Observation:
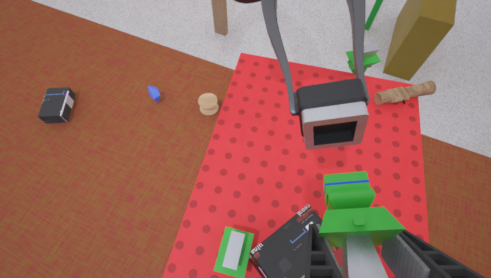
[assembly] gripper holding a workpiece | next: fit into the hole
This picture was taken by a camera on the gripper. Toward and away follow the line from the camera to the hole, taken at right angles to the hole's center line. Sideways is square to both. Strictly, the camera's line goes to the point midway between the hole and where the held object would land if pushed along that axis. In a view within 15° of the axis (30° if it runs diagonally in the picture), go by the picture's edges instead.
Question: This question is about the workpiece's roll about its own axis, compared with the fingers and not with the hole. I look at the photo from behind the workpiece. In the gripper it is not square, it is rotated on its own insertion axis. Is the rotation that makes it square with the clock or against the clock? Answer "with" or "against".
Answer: with
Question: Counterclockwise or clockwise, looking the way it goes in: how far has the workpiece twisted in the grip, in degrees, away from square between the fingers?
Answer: counterclockwise, 12.9 degrees
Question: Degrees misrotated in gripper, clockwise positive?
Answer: -12.9°
